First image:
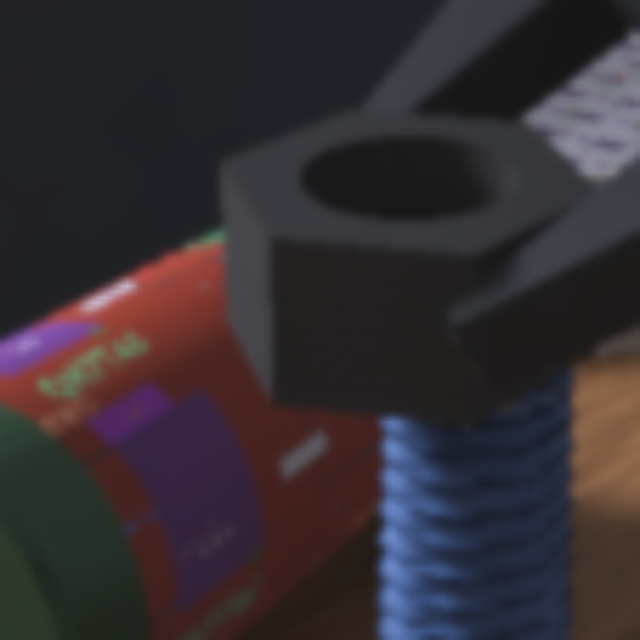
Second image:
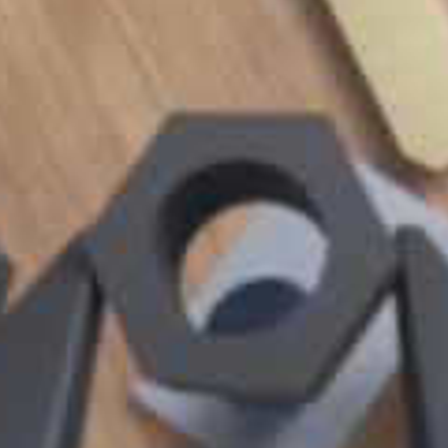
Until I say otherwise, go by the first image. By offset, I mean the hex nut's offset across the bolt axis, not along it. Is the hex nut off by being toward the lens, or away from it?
Toward the lens, 5.8 mm.

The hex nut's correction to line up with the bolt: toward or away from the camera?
Away

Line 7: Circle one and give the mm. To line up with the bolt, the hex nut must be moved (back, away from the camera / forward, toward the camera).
Back, away from the camera, 5.8 mm

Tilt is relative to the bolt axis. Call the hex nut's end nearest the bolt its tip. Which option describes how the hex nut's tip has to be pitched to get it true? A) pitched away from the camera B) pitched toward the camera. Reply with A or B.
B

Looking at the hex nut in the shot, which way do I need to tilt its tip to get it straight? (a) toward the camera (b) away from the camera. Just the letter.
a

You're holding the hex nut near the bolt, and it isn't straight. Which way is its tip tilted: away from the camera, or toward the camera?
away

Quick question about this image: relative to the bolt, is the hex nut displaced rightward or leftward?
It's displaced leftward.

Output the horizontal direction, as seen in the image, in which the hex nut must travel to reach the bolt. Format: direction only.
right
